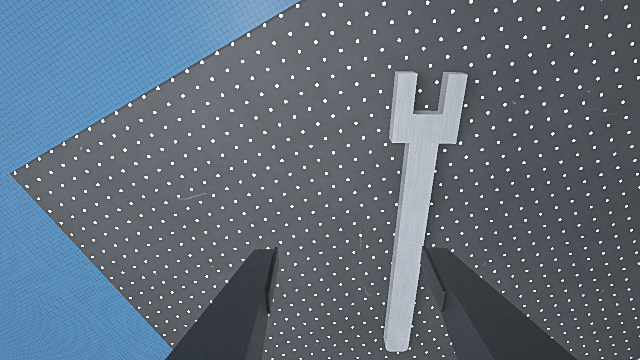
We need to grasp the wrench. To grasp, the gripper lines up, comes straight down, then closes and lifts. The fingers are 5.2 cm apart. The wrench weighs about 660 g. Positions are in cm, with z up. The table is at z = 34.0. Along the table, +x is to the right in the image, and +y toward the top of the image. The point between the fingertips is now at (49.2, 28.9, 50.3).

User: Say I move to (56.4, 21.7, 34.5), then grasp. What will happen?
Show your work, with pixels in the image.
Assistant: Open fingertips: (386, 219) and (448, 218)
Their height above the table: 0.5 cm
Way in: clear.
The fingers overlap it by 0.8 cm from their tips.
Width at the pads: 2.1 cm
Once gripped, the pads press on it head-on.
Weight: about 660 g
Center of mass: (411, 219), 0.1 cm horizontally from the middle of where it's gripped
The pads can hold that.
Answer: It's held firmly, and lifts cleanly.

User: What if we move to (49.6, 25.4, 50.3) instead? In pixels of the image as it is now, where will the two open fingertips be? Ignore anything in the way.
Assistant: (291, 328) and (420, 327)

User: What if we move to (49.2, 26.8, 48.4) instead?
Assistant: (286, 270) and (405, 269)

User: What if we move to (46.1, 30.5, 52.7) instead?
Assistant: (159, 257) and (340, 256)

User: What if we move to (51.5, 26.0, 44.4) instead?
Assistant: (333, 237) and (429, 236)

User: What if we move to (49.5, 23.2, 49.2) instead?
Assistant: (292, 347) and (406, 346)

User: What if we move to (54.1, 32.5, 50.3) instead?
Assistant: (422, 164) and (581, 162)

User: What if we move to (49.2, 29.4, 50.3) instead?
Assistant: (278, 244) and (422, 243)
